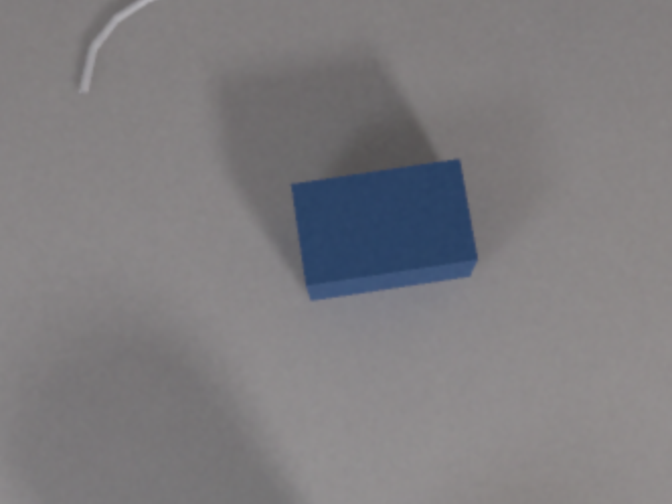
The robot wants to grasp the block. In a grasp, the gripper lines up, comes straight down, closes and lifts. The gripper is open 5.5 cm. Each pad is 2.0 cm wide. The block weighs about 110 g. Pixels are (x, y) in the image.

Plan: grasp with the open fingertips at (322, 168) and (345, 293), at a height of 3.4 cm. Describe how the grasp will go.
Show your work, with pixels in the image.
Way in: clear.
The fingers overlap it by 0.3 cm from their tips.
Width at the pads: 4.4 cm
Once gripped, the pads press on it head-on.
Weight: about 110 g
Center of mass: (383, 231), 2.1 cm horizontally from the middle of where it's gripped
The pads can hold that.
Answer: It's held firmly, and lifts cleanly.
